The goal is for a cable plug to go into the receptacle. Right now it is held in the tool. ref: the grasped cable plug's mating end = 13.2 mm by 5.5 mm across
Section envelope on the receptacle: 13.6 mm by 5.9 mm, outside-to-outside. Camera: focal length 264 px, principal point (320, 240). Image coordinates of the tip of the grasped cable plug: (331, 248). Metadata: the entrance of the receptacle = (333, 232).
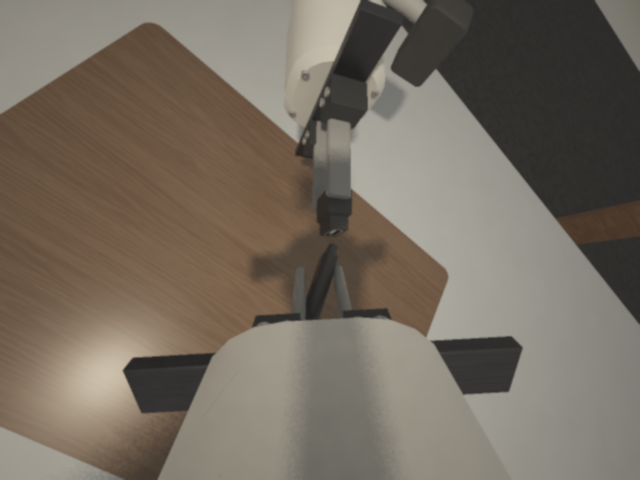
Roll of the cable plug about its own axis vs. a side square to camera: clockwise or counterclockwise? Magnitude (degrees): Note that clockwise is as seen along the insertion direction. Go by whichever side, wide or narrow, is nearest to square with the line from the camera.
8 deg clockwise

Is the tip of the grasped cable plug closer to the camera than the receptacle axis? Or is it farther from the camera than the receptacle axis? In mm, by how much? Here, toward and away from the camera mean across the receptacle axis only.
Hard to tell from this view: probably between 2 mm closer and 8 mm farther. A closer look or another angle would help.

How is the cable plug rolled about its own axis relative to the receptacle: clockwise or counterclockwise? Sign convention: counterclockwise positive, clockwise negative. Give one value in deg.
7

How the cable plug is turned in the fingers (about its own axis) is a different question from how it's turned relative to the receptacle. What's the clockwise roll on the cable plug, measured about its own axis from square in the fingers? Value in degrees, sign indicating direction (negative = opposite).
14

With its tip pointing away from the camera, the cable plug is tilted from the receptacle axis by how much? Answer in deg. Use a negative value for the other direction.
15

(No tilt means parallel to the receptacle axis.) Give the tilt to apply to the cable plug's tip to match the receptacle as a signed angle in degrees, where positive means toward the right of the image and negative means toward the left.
-16°

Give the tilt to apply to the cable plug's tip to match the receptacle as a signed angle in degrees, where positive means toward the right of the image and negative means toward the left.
-16°

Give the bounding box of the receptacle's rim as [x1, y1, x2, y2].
[325, 229, 341, 235]

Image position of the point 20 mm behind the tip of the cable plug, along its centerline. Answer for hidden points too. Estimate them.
(321, 280)

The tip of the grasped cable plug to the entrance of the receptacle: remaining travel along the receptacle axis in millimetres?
8 mm

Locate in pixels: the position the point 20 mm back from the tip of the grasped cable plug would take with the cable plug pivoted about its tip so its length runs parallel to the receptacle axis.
(331, 283)

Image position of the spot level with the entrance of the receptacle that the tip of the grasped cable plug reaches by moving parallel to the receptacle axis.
(331, 233)
